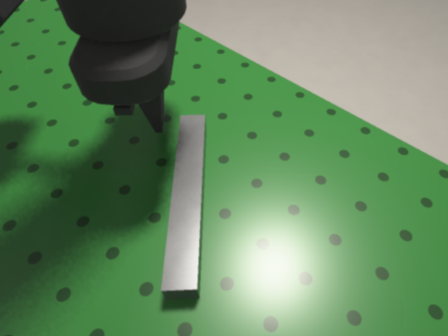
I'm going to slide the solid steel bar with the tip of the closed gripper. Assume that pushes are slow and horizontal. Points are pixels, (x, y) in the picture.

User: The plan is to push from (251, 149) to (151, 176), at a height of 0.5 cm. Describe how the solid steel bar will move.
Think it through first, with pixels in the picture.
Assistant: In the picture, it goes mostly left.
The center of mass is at (188, 192).
The push's line passes above the center of mass.
Pushing left, above the center of mass, turns it counterclockwise.
Answer: It slides, and turns counterclockwise by about 35° (seen from above).
